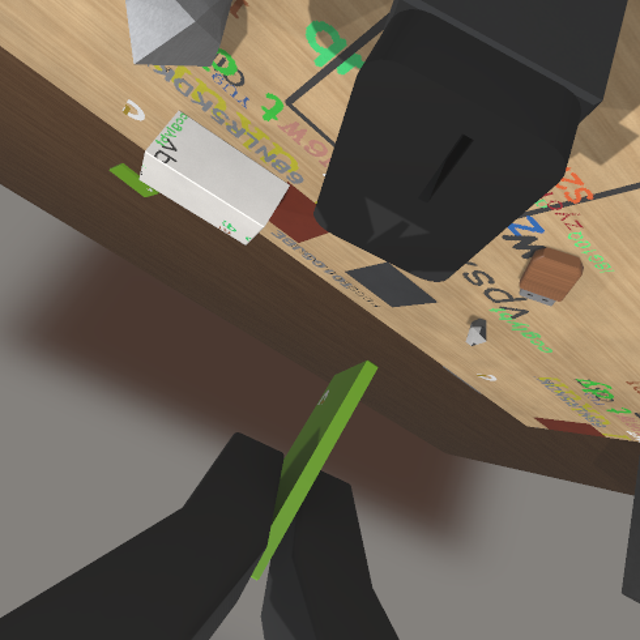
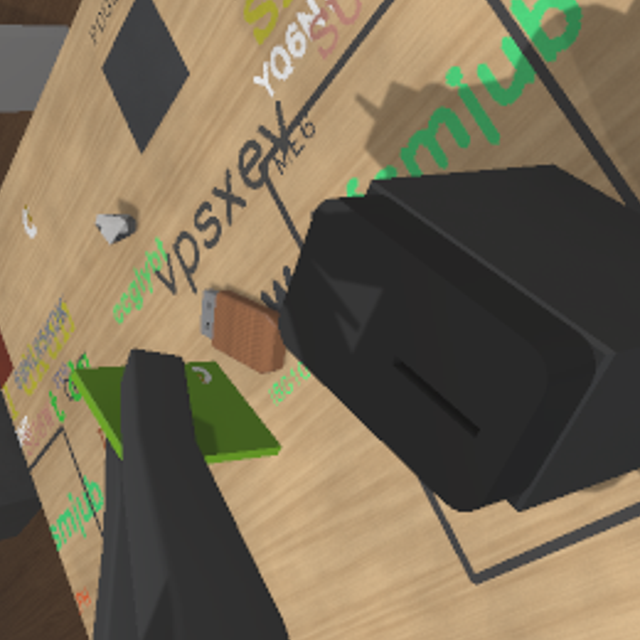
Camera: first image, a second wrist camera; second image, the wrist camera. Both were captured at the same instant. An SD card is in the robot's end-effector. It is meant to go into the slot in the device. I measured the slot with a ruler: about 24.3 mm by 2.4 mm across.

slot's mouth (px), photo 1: (442, 172)
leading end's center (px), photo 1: (354, 370)
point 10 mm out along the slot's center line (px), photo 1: (426, 211)
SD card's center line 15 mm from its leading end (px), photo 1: (308, 449)
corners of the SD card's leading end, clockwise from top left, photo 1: (335, 374), (367, 359), (378, 366), (343, 379)
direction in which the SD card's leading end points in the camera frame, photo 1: [0.48, -0.76, 0.44]
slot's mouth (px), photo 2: (434, 395)
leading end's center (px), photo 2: (246, 406)
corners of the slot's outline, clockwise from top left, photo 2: (395, 355), (480, 429), (475, 438), (391, 364)
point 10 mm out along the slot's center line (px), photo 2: (398, 404)
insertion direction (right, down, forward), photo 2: [0.86, -0.15, 0.49]
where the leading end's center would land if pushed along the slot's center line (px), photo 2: (401, 370)
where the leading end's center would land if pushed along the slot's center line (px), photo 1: (429, 196)
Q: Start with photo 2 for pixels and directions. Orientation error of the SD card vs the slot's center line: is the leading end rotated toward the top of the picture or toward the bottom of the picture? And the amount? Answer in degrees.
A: 6 deg down
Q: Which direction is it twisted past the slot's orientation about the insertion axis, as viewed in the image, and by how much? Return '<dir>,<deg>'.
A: clockwise,3
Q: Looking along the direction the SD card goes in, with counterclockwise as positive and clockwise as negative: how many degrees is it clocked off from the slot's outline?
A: -3°
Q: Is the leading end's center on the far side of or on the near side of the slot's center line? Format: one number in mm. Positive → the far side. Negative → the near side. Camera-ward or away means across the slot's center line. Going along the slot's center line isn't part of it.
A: 7
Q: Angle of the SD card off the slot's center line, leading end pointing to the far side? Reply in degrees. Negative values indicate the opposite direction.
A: 4
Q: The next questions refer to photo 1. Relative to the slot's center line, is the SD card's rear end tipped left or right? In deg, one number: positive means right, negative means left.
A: -7
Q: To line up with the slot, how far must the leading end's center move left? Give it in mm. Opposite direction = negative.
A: -1
